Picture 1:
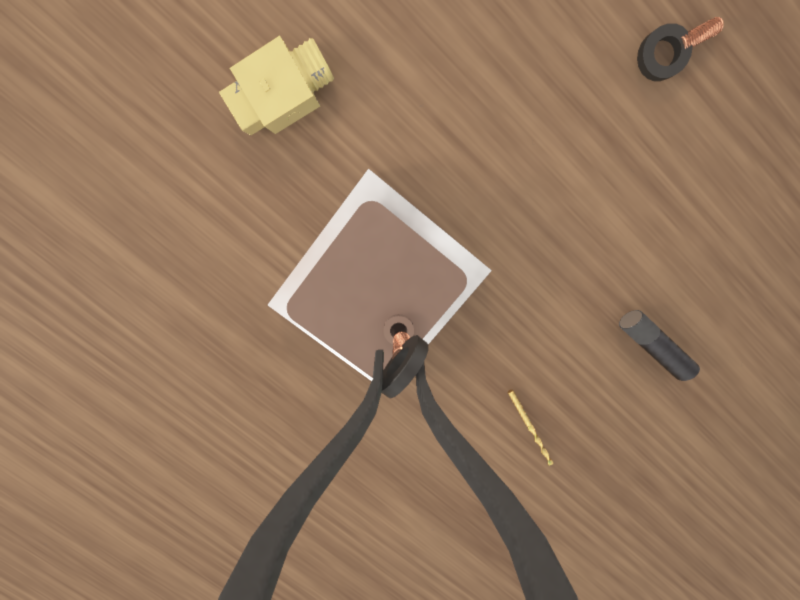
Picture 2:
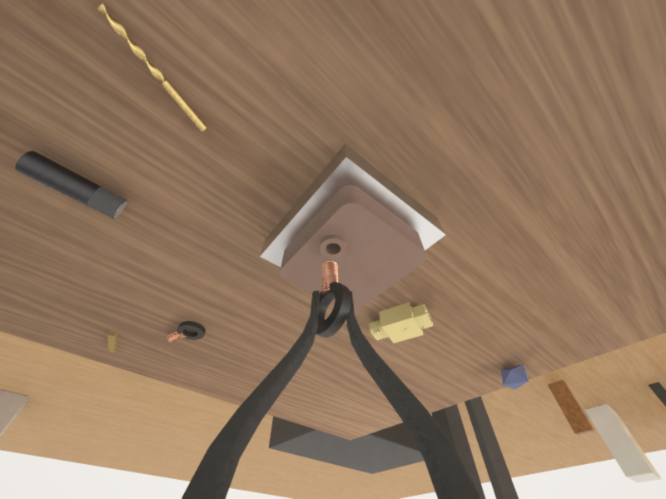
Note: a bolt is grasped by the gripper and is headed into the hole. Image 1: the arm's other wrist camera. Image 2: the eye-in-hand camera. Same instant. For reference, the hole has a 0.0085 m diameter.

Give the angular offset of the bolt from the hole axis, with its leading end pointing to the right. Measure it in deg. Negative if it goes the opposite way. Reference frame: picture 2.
0
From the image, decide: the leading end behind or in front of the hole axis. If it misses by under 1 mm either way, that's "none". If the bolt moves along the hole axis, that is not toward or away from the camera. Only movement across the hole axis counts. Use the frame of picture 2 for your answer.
none
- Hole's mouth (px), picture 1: [398, 330]
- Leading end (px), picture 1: [402, 340]
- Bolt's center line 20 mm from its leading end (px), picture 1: [402, 357]
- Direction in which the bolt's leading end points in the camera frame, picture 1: [0.00, -0.20, 0.98]
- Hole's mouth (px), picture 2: [333, 248]
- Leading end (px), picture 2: [330, 265]
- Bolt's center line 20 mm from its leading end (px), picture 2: [329, 296]
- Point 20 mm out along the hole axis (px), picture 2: [333, 275]
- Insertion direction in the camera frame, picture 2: [0.00, -0.64, 0.77]
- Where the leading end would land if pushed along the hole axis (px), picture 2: [330, 249]
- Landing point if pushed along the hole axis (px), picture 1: [401, 330]
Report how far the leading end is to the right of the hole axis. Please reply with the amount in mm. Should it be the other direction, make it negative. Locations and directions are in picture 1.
1.5
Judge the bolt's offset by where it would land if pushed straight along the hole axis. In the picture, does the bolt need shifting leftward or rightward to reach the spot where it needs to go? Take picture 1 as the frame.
It needs shifting leftward.
